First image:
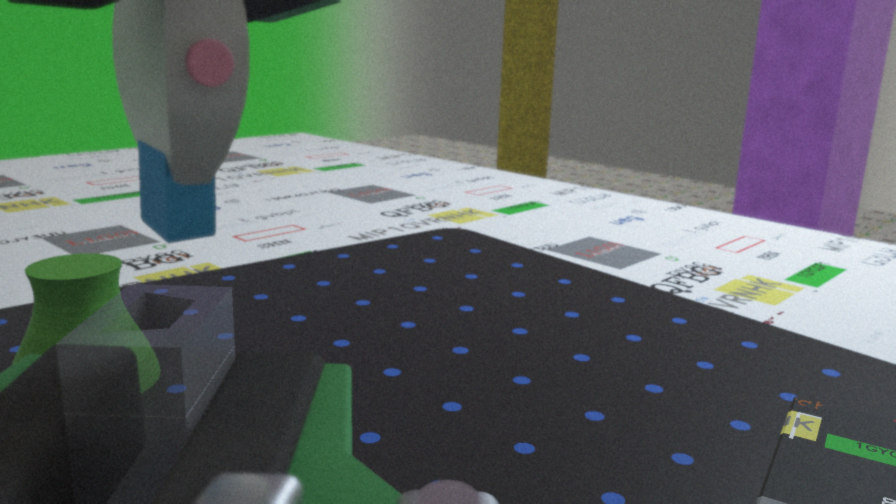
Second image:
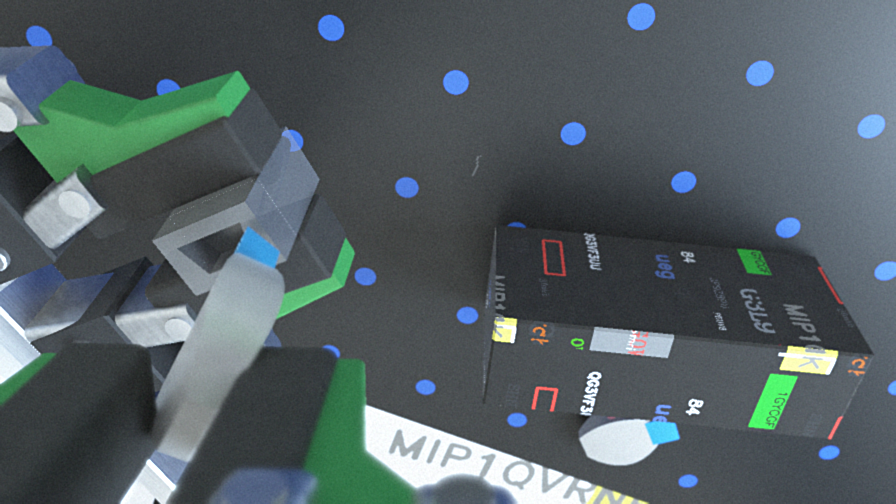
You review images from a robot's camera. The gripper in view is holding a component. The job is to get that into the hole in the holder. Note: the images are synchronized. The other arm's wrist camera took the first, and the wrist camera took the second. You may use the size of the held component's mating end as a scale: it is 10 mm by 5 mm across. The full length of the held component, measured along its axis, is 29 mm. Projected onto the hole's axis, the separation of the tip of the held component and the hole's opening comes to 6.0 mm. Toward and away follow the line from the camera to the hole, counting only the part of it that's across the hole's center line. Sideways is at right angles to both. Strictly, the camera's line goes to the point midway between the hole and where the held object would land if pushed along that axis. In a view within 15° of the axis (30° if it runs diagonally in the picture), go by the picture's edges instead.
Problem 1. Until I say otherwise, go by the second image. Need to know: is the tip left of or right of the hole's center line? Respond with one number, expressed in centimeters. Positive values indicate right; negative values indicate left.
0.44

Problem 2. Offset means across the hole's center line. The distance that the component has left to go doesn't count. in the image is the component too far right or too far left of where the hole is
too far right

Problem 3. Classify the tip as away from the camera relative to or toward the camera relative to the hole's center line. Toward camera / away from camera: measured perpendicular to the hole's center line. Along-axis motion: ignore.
Toward

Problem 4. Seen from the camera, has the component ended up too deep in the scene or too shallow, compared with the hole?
Too shallow

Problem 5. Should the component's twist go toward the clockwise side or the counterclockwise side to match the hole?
clockwise

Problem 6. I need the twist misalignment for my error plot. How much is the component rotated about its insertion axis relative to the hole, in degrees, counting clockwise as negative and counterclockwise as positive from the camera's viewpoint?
34.3°

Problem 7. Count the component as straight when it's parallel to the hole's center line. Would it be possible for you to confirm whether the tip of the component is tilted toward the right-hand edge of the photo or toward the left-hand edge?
It is tilted toward the left-hand edge.
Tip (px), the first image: [179, 230]
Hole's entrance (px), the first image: [153, 312]
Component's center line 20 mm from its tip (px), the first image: [175, 20]
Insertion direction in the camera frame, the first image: [-0.03, 0.96, 0.28]
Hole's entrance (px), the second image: [219, 250]
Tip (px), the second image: [252, 261]
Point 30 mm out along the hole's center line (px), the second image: [134, 406]
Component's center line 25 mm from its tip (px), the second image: [198, 400]
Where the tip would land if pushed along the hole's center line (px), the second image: [263, 236]
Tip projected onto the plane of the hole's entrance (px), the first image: [183, 287]

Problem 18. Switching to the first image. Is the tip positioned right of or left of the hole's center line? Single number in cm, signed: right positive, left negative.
0.29

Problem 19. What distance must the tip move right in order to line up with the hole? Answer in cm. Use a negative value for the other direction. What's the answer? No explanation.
-0.29
